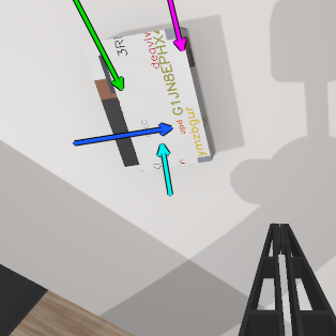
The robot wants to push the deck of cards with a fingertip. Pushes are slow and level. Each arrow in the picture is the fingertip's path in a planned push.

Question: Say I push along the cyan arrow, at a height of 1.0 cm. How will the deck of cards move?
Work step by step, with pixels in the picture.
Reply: The push goes from (170, 193) to (162, 145).
In the picture, it goes mostly up.
The center of mass is at (155, 104).
The push's line passes through the center of mass.
Pushing up, through the center of mass, slides it with almost no turn.
Answer: It slides along with almost no turn.
